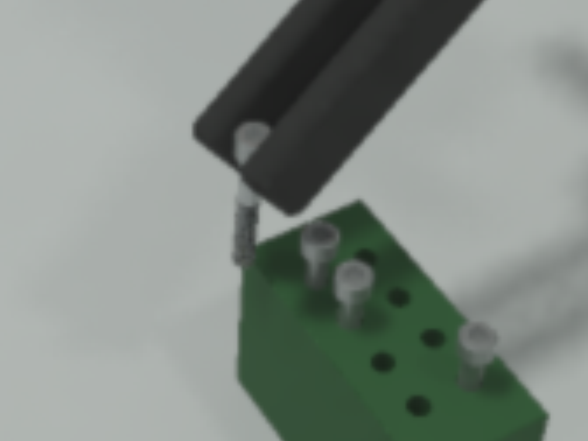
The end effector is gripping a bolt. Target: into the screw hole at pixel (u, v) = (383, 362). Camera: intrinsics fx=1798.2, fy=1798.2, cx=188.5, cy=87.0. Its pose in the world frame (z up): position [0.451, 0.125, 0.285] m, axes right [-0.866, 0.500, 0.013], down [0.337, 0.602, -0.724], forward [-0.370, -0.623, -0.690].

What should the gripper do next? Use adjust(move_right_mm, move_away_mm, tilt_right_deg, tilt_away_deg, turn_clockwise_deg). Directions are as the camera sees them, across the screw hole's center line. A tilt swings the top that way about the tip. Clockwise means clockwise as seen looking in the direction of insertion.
adjust(24.7, -15.5, -2, 0, 0)
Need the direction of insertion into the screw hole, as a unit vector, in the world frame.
[0.00, 0.00, -1.00]
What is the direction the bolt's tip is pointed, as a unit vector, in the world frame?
[0.02, -0.02, -1.00]
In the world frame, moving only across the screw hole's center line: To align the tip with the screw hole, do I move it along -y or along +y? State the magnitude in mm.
27.2 mm +y
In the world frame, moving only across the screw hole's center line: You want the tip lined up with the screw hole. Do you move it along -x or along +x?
-x
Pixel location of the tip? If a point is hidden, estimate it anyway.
(242, 259)
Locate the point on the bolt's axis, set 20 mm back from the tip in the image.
(250, 179)
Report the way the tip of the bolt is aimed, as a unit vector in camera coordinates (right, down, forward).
[-0.04, 0.72, 0.70]
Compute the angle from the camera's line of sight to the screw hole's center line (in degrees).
38.2
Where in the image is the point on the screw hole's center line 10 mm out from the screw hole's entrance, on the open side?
(388, 323)
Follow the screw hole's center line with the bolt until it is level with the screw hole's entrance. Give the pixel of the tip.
(242, 274)
